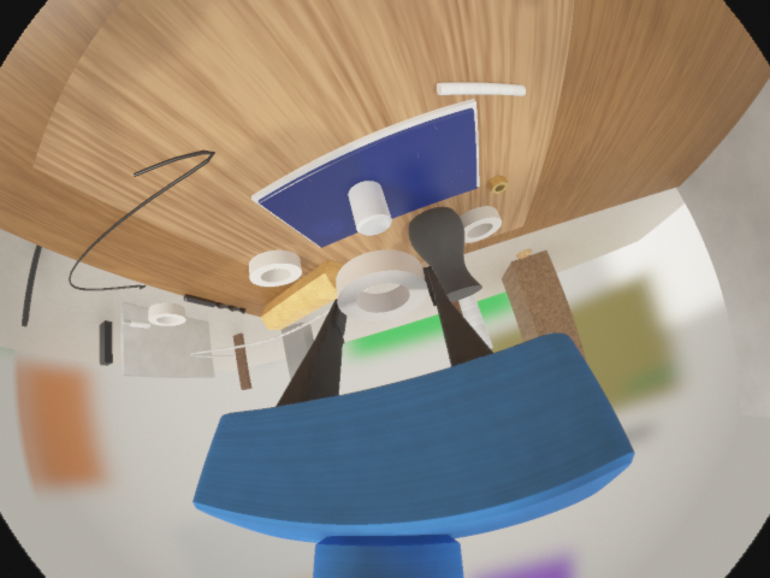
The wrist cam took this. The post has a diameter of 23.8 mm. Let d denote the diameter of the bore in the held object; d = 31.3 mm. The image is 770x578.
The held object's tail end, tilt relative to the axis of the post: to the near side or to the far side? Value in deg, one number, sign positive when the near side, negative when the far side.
16
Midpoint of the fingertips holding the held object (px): [383, 288]
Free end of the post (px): [375, 227]
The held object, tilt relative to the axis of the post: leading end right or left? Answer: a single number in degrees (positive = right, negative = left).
4
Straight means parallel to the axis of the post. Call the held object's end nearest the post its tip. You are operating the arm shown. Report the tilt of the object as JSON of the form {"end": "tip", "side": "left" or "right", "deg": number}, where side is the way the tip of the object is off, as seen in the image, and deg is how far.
{"end": "tip", "side": "right", "deg": 4}
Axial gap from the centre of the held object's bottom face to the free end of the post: 35 mm
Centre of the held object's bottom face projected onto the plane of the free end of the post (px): [366, 230]
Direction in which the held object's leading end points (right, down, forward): [-0.15, -0.82, 0.55]
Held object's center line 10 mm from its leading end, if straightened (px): [384, 294]
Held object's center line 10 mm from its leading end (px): [382, 292]
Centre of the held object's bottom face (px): [379, 279]
